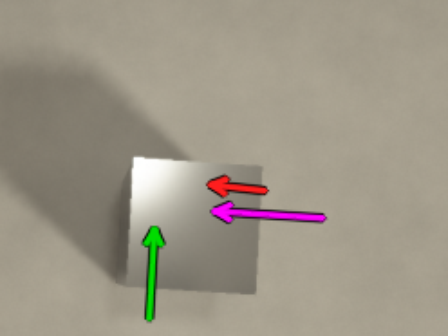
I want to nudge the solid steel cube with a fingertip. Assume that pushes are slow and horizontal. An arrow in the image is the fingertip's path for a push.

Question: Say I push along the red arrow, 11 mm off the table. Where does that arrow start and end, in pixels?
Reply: From [264, 190] to [210, 184]

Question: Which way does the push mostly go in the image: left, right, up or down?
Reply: left

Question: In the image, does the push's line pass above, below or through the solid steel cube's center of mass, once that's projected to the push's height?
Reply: Above it

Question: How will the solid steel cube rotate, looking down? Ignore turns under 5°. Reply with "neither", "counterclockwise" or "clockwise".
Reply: counterclockwise
